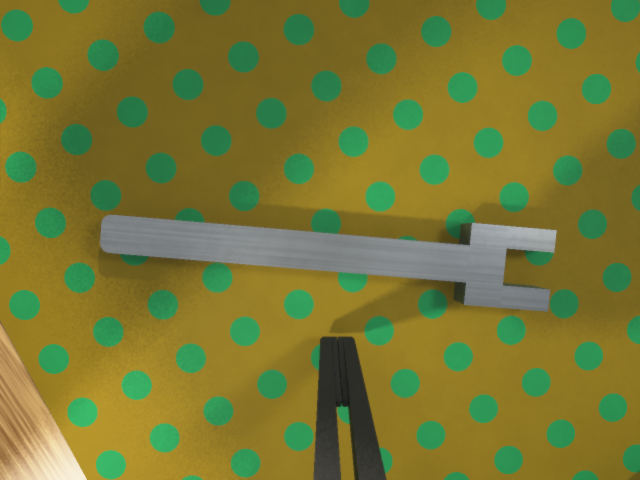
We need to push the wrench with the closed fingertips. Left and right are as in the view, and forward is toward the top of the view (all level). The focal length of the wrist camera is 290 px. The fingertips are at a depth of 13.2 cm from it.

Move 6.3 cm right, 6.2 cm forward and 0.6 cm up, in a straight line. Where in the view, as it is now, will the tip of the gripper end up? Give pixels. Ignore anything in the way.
[483, 201]

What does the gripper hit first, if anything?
The wrench

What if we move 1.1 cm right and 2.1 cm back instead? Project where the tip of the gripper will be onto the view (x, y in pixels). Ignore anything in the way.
[361, 383]

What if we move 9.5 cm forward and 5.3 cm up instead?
[353, 54]
